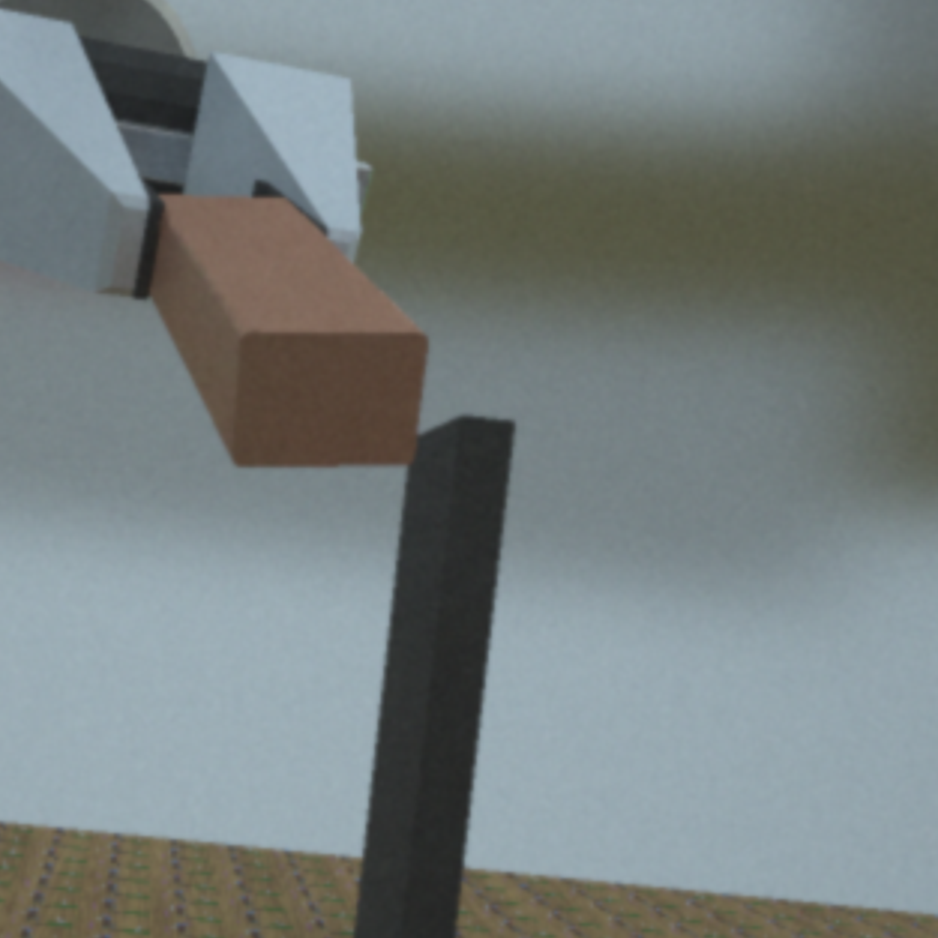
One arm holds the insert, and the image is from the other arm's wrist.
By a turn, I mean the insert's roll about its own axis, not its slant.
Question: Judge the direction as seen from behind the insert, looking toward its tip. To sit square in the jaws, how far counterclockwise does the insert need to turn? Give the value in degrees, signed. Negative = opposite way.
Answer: 8
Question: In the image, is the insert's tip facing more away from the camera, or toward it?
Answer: Toward
